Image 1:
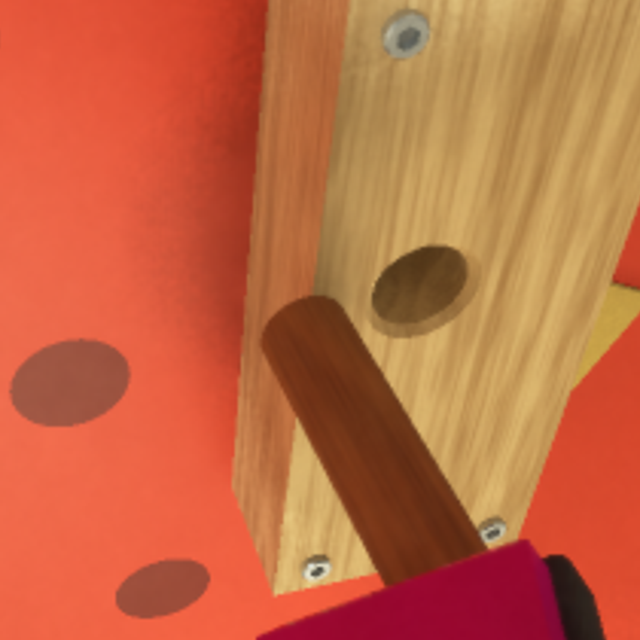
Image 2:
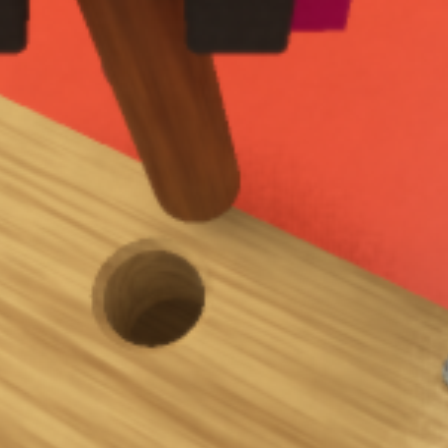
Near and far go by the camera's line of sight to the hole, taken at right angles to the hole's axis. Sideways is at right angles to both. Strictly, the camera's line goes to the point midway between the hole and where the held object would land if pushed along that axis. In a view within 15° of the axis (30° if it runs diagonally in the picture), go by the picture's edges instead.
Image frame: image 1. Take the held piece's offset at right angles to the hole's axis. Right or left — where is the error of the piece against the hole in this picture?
Left
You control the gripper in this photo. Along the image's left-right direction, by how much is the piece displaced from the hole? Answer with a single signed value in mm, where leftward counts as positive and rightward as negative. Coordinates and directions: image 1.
+13.4 mm
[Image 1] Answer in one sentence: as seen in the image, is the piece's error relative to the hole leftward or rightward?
Its error is leftward.
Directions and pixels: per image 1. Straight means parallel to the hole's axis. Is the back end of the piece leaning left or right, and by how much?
Right, 3°
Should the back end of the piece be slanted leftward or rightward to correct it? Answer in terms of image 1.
It should be slanted leftward.
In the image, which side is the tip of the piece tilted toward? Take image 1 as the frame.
Left
